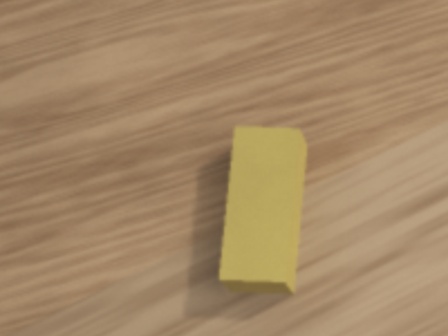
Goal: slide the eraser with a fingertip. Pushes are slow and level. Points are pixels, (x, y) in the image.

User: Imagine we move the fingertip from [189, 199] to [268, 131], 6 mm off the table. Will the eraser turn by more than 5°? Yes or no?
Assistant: Yes
